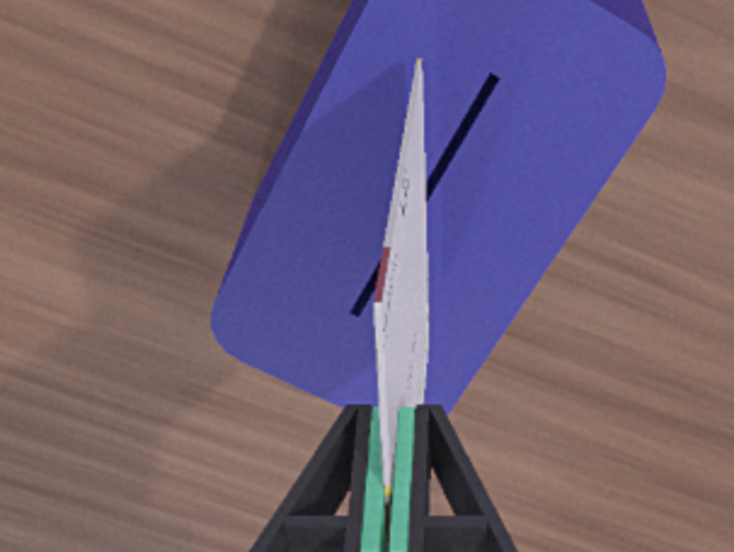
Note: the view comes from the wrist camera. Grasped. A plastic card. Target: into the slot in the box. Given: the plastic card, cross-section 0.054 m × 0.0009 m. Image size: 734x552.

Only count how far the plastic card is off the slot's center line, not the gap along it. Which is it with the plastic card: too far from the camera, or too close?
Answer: Too close to the camera, 1.9 mm.
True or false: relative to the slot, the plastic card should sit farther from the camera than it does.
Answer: True
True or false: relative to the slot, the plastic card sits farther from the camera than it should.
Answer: False
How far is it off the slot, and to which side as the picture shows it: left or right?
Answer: 0.7 mm to the right
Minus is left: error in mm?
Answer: 0.7 mm
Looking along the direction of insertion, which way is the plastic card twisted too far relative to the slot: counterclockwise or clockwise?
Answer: counterclockwise
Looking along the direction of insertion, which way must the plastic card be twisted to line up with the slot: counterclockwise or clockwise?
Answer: clockwise
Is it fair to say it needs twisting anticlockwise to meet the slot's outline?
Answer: No
